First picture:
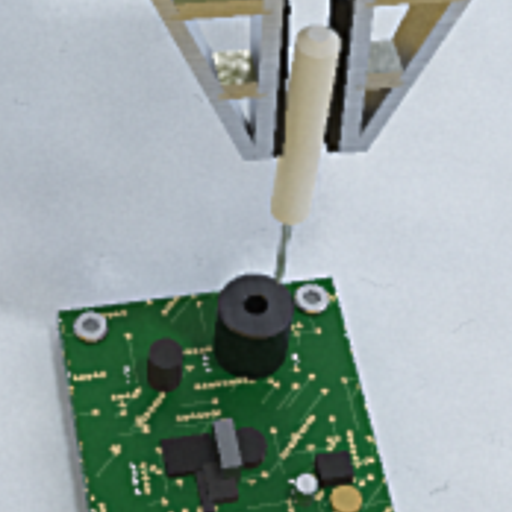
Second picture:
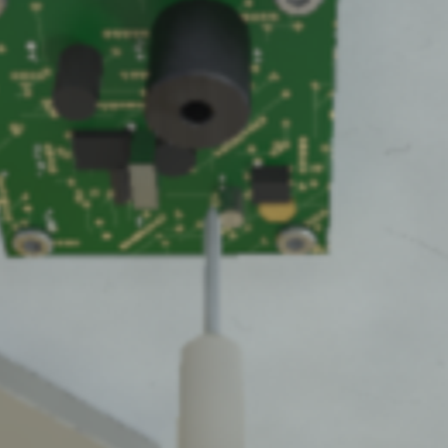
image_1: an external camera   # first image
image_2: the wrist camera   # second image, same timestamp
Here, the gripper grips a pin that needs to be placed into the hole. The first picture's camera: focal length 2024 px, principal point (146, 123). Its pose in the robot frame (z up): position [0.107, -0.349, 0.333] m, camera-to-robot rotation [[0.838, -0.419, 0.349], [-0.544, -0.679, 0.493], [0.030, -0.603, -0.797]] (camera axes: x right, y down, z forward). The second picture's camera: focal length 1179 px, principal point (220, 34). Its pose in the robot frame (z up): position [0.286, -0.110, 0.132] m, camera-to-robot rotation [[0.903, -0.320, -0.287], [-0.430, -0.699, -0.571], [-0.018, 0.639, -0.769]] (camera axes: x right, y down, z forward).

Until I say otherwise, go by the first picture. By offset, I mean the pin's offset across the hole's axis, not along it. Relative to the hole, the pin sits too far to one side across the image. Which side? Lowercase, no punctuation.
right
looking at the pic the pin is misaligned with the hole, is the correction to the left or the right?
to the left
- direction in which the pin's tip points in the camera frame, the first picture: [-0.04, 0.63, 0.77]
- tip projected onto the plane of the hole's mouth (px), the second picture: (214, 134)
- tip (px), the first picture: (277, 284)
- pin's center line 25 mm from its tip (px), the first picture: (291, 198)
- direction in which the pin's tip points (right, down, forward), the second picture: [0.00, -0.61, 0.79]
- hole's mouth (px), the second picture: (196, 113)
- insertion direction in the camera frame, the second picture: [0.02, -0.64, 0.77]
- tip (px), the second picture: (212, 205)
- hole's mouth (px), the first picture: (256, 304)
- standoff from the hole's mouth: 12.2 mm
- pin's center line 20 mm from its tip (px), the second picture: (211, 339)
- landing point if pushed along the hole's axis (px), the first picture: (272, 320)
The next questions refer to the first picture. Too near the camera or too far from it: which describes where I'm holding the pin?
Too near the camera.
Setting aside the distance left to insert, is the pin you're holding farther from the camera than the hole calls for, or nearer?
Nearer
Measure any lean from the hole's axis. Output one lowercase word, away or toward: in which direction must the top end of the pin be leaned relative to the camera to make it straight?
toward
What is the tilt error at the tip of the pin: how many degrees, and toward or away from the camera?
2° toward the camera
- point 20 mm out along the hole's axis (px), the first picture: (264, 242)
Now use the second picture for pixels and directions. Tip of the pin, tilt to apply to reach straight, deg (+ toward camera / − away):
2°
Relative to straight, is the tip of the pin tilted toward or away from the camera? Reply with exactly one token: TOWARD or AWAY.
AWAY
